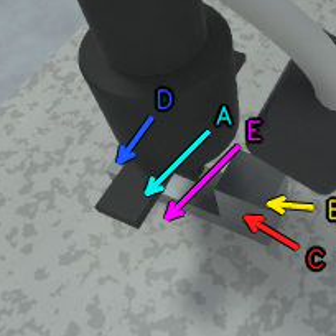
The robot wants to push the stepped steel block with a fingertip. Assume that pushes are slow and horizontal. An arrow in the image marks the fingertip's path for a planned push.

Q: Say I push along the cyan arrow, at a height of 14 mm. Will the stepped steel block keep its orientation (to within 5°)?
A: No.
